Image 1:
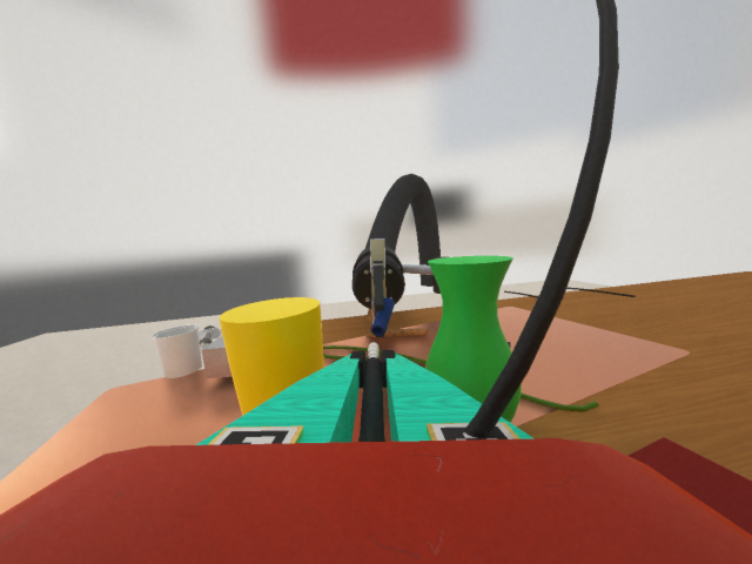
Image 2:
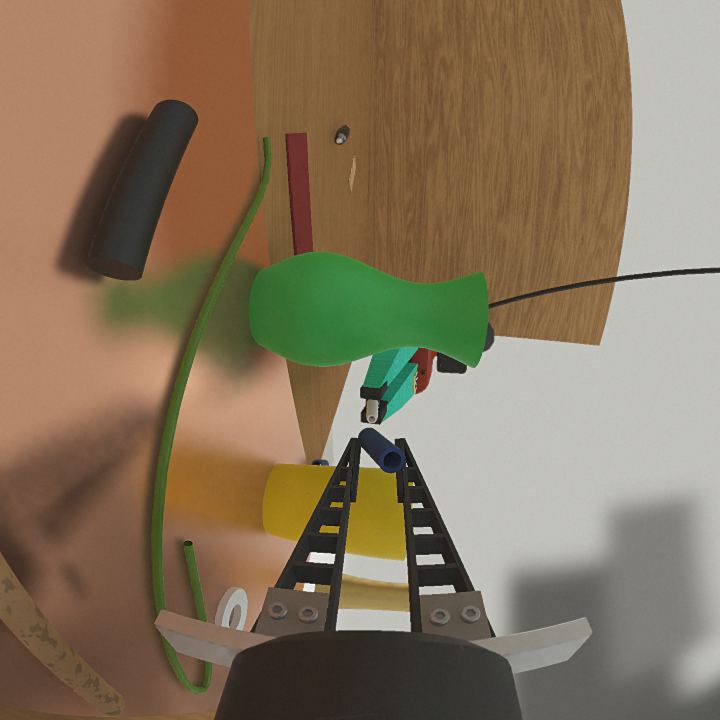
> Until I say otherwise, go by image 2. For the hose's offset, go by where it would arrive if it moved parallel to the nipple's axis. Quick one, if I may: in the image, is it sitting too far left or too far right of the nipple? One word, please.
left

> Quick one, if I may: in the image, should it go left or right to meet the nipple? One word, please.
right

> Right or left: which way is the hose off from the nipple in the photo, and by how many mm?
Left, 1.4 mm

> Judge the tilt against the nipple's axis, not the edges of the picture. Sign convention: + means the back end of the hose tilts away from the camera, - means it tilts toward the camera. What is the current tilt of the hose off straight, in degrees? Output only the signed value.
-16

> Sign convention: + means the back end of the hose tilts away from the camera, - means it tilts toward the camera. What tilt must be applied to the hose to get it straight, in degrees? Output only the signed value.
+16

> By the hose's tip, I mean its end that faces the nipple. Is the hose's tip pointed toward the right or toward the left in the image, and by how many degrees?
Toward the left, 16°

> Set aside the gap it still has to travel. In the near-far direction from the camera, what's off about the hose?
It's too near the camera.

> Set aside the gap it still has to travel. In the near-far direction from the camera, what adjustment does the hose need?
Move it farther from the camera.

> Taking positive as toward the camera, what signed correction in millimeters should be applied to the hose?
-2.9 mm
